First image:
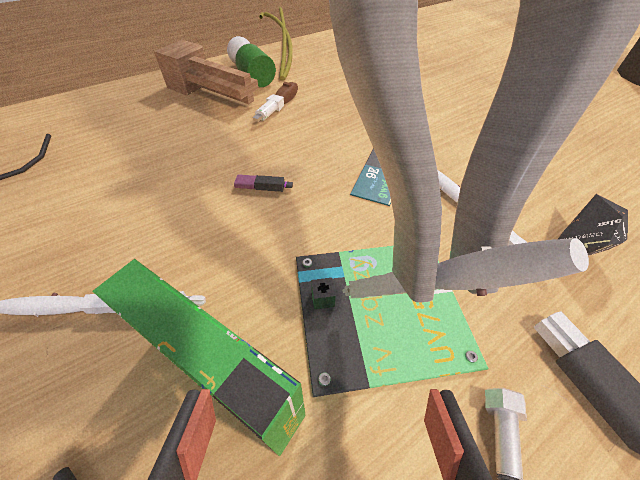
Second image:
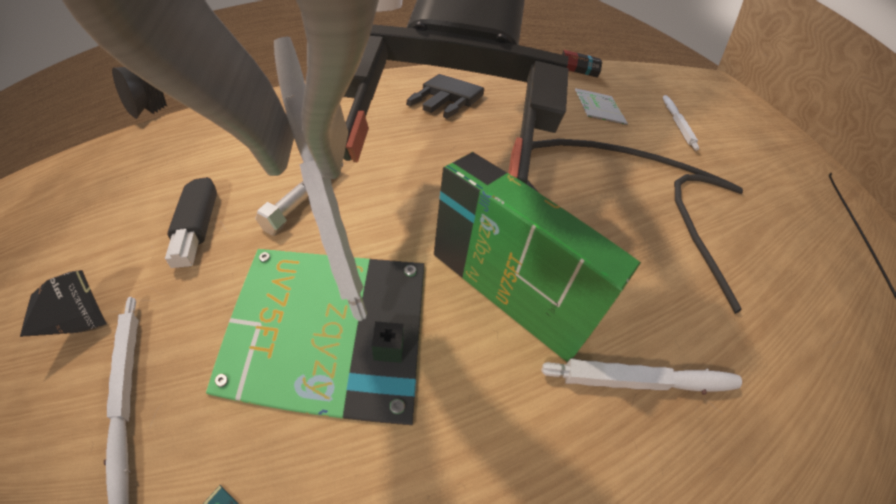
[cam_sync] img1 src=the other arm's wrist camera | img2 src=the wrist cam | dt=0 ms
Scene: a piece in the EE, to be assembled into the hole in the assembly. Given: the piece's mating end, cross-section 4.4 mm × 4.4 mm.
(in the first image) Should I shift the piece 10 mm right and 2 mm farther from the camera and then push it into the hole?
Not yet. That move goes the wrong way. Tilt the piece's rear end 24° left and 23° farther from the camera, pivoting on its bottom. Shift the piece 10 mm left and 2 mm farther from the camera. Then guide it straight in.
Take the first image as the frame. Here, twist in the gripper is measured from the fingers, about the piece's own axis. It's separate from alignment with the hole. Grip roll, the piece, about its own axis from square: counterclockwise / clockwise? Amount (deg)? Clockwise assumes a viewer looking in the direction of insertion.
clockwise, 3°
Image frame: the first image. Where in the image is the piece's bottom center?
(345, 291)
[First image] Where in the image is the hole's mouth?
(323, 287)
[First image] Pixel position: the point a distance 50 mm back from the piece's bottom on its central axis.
(421, 279)
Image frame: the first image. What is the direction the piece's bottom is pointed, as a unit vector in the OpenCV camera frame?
[-0.37, 0.22, 0.90]
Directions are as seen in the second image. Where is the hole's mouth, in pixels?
(387, 334)
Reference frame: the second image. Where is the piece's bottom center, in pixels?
(361, 318)
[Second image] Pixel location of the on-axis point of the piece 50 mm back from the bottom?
(315, 172)
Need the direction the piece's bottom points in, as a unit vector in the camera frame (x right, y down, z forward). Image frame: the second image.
[0.21, 0.92, 0.34]
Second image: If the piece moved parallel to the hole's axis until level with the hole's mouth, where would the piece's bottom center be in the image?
(361, 321)
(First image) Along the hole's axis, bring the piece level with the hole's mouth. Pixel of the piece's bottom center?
(345, 293)
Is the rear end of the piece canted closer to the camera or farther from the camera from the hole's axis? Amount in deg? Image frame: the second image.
farther, 31°
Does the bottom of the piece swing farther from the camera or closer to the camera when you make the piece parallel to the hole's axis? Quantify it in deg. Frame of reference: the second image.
farther, 31°
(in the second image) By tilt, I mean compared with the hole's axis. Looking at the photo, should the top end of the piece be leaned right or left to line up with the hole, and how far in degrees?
Right, 12°
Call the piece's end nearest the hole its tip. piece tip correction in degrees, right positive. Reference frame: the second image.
-12
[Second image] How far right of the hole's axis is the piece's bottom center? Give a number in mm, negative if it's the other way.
-8
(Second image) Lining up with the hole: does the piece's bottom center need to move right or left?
right
